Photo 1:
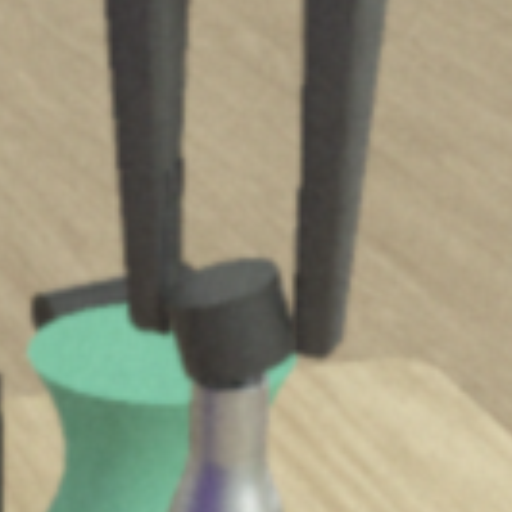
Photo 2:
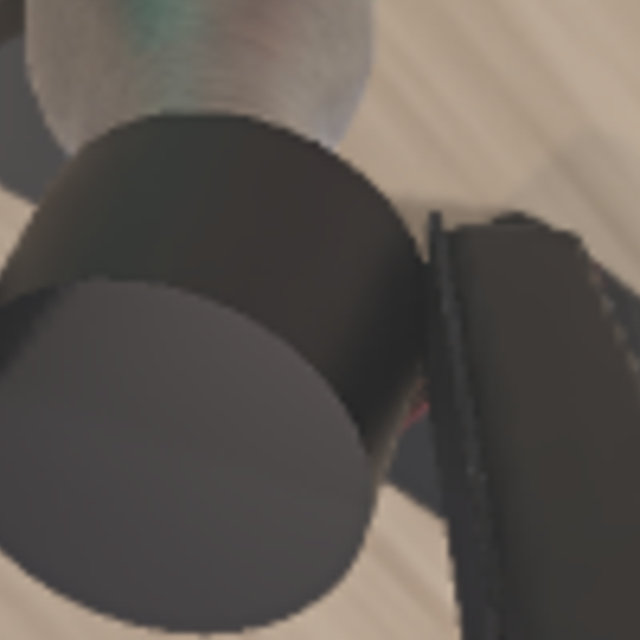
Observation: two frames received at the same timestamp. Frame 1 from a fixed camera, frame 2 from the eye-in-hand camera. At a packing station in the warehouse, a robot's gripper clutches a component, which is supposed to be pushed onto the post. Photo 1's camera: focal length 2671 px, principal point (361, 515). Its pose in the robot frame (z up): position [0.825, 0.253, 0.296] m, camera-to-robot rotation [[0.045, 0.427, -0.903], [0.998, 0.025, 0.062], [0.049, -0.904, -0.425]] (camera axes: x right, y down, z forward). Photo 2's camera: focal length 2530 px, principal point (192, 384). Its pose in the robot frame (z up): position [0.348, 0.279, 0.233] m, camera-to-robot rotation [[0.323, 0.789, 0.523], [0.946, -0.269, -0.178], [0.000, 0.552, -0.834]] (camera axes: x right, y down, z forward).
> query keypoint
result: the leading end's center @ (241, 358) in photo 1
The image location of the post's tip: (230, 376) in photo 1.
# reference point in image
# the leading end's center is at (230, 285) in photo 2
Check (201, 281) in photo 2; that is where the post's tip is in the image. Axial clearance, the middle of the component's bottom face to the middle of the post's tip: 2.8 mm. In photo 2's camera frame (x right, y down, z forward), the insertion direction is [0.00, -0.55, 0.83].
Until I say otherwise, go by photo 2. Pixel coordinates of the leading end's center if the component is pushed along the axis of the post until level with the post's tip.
(229, 255)
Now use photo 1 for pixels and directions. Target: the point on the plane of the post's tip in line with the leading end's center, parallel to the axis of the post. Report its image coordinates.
(240, 374)
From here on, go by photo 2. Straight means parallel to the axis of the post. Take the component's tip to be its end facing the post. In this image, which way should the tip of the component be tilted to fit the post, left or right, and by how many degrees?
Left, 15.3 degrees
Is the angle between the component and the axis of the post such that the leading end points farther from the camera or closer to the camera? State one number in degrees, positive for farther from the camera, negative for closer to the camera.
-4.5
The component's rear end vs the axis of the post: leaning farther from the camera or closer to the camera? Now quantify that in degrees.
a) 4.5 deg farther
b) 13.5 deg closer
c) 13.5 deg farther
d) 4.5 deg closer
a
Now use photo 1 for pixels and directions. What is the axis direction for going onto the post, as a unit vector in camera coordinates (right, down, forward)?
[-0.05, 0.90, 0.43]
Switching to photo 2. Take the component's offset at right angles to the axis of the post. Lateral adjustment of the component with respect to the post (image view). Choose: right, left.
Left
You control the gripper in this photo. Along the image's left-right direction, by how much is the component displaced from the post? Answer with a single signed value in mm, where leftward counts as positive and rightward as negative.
-1.4 mm
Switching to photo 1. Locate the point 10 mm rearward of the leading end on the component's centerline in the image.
(226, 304)
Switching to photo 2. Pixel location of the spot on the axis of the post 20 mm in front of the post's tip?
(202, 522)
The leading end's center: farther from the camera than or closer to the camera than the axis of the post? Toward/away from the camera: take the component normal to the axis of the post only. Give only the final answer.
Closer
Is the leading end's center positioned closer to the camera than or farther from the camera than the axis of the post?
Closer
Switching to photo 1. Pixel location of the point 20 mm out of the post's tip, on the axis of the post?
(233, 263)
